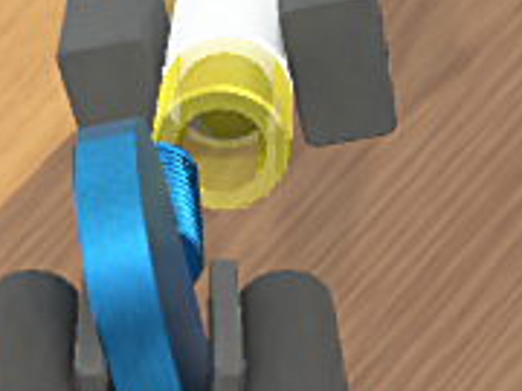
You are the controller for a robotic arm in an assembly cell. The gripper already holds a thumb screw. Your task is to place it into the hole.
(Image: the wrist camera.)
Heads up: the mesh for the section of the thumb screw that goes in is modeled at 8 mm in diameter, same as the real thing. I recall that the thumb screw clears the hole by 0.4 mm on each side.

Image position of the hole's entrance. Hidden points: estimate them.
(220, 151)
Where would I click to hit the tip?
(158, 178)
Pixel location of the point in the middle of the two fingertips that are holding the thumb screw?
(159, 331)
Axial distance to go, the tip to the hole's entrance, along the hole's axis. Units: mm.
2.3 mm
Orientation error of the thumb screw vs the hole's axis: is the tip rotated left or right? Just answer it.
Left
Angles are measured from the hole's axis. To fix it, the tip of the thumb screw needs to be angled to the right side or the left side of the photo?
It needs to be angled to the right side.
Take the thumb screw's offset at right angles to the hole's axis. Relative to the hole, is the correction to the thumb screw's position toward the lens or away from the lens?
Toward the lens
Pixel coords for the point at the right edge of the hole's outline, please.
(266, 157)
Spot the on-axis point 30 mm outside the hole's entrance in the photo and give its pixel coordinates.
(205, 321)
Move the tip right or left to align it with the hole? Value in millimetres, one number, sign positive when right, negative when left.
5.5
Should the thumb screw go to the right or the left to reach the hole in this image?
The right
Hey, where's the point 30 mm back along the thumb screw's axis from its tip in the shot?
(158, 353)
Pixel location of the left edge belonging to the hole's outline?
(174, 145)
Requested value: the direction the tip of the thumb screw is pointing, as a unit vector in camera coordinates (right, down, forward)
[0.00, -0.54, 0.84]
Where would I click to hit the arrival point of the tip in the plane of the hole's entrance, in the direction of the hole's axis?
(160, 166)
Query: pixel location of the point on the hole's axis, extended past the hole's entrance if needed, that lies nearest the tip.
(219, 162)
